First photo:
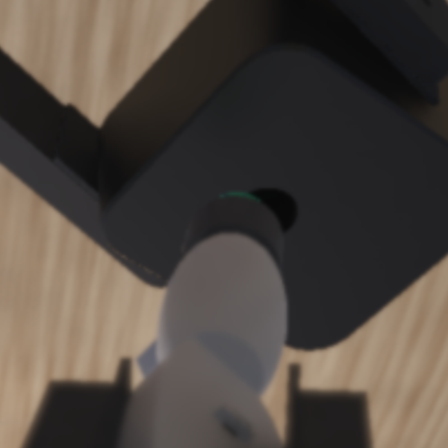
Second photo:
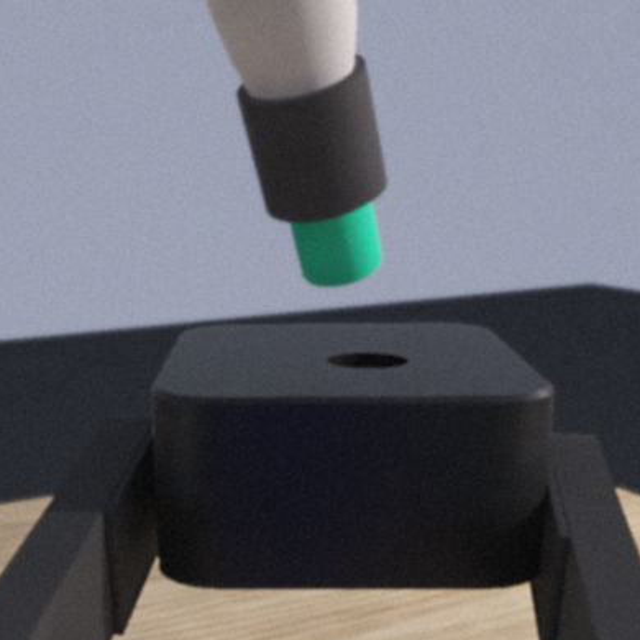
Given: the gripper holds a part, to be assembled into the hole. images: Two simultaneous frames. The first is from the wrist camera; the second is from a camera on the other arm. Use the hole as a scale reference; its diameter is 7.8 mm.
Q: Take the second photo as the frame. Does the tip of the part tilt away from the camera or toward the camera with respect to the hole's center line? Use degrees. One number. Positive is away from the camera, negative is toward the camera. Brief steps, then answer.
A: If it were straight, the part would be seen about 84° from end-on
It's seen about 63° from end-on
Its back end leans 84 - 63 = 21° toward the camera, so its tip points away from the camera
Final answer: 21
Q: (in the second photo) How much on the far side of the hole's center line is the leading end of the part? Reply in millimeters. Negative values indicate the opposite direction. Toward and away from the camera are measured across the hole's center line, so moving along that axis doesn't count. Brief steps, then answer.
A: The second photo: tip at [342, 267], hole at [367, 360]
The first photo: tip at [236, 222], hole at [264, 214]
Let g be the gap along the axis, d the offset away from the second photo's camera, and s the offset to the right in the second photo
s ≈ -2.4 mm
In the second photo it looks 7.9 mm out along the axis: 0.98 g + 0.19 d = 7.9
In the first photo it looks -3.1 mm across the axis (right is positive): 0.63 d - 0.78 s = -3.1
Solving: g = 9.6 mm, d = -7.9 mm
Final answer: -7.9
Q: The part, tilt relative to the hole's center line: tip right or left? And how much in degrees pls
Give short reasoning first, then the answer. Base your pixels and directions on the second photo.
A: Tip at [342, 267]
20 mm back along its center line: [290, 32]
If it were straight, that would be at [345, 16]
The difference has a component of 51.9 px left
At about 12.86 px/mm, that's 51.9 / 12.86 = 4.0 mm
Its back end leans asin(4.0 / 20) = 12° that way, so its tip points right
Final answer: right, 12°
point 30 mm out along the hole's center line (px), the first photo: [289, 403]
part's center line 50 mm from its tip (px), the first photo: [209, 415]
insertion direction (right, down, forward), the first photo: [0.00, -0.77, 0.63]
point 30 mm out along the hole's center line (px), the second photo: [374, 21]
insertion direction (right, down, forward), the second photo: [0.01, 0.96, 0.29]
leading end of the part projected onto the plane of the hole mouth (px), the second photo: [340, 377]
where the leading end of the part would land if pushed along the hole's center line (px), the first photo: [230, 166]
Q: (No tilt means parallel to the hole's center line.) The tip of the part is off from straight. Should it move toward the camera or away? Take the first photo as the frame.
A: toward
